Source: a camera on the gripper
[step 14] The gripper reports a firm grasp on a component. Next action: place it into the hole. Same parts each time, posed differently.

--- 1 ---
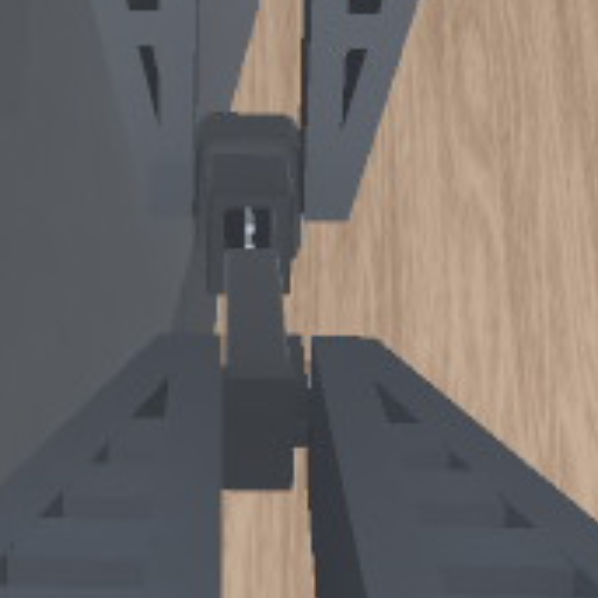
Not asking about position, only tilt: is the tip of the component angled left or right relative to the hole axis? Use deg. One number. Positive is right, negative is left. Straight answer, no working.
0
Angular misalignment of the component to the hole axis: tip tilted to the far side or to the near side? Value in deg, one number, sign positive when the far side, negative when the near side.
0
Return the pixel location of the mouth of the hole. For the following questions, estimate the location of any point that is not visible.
(249, 244)
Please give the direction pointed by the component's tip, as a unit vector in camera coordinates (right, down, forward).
[0.02, -0.28, 0.96]

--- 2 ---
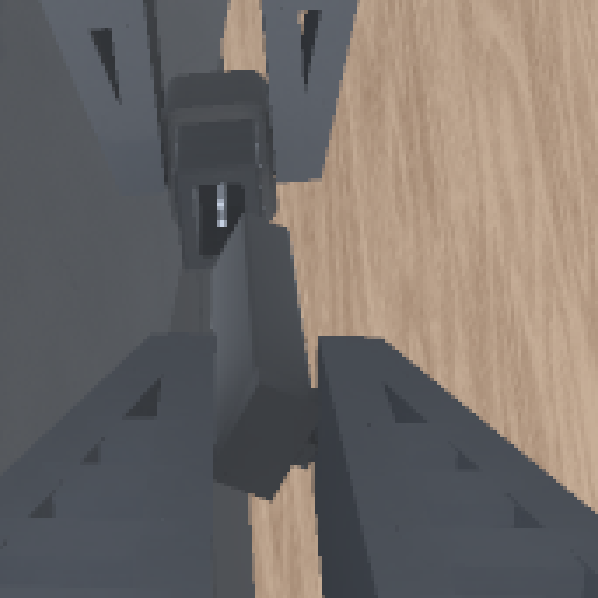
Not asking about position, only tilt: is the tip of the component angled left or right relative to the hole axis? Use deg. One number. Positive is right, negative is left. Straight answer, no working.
-1
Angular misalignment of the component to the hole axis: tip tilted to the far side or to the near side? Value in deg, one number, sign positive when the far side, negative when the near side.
-2
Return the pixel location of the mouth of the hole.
(221, 220)
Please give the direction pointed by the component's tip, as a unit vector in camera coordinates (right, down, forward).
[-0.01, -0.41, 0.91]

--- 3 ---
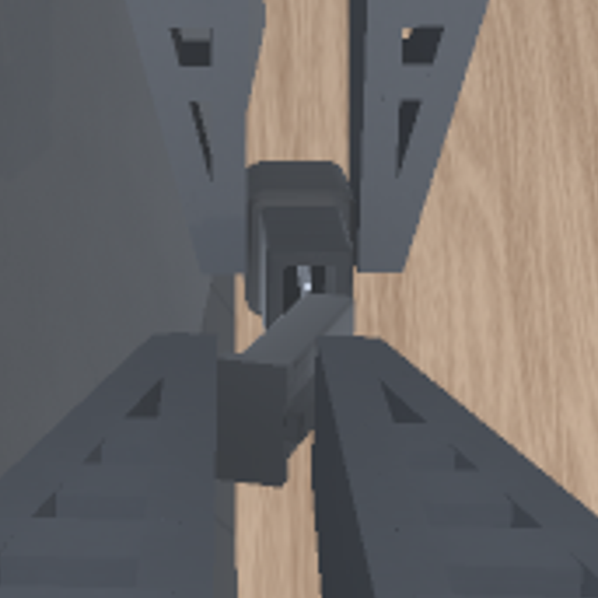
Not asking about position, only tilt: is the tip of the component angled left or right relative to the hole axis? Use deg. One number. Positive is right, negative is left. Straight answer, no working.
+14
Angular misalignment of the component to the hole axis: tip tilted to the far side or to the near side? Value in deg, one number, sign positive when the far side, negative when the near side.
+13
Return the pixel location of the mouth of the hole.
(309, 302)
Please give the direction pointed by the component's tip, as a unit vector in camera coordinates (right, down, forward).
[0.28, -0.10, 0.96]

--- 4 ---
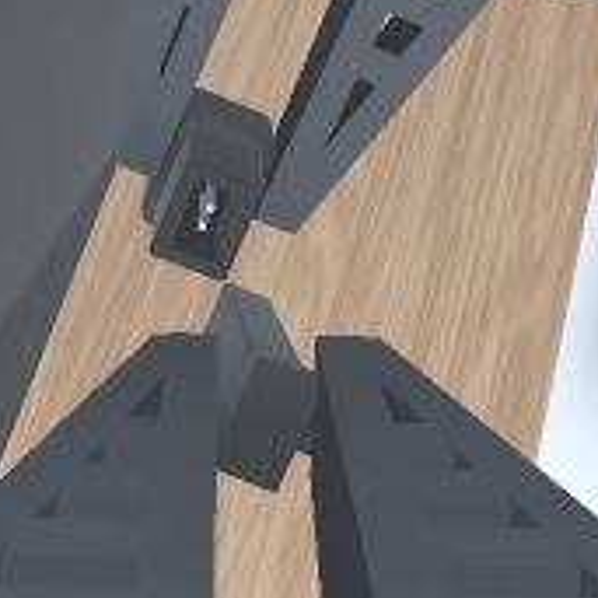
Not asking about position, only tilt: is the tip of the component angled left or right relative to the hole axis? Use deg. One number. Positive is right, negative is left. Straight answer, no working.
-5
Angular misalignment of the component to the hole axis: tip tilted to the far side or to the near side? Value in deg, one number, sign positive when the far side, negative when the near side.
+9
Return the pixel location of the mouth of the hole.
(206, 222)
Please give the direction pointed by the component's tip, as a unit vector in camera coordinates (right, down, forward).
[-0.07, -0.13, 0.99]
